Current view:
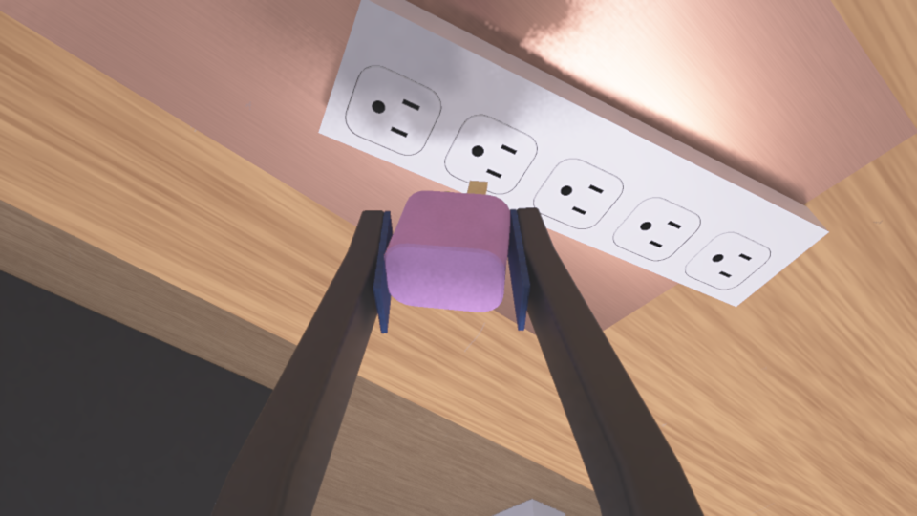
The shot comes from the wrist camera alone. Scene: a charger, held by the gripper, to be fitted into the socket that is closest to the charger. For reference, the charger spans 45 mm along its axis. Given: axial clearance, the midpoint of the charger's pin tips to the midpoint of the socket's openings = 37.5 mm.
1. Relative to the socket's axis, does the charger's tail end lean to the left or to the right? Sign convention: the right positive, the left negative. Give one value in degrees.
-6.3
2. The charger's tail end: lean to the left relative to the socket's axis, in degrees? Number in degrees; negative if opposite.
6.3
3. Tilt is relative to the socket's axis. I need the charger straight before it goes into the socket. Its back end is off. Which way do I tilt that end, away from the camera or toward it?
Away from the camera.
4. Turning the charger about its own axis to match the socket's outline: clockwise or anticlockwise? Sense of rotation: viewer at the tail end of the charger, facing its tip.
clockwise
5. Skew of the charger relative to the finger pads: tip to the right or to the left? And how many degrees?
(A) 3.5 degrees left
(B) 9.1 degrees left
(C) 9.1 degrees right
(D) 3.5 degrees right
C
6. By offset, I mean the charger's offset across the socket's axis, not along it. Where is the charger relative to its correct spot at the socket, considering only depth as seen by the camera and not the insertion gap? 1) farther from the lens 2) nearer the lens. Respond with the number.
2
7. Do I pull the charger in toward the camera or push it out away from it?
Push it out away from the camera, 5.6 mm.
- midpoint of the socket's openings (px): (490, 156)
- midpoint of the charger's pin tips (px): (463, 197)
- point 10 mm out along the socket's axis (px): (491, 169)
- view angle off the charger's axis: 31.9 degrees
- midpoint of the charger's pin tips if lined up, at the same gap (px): (493, 209)
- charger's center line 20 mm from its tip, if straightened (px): (463, 232)
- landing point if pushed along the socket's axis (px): (465, 145)
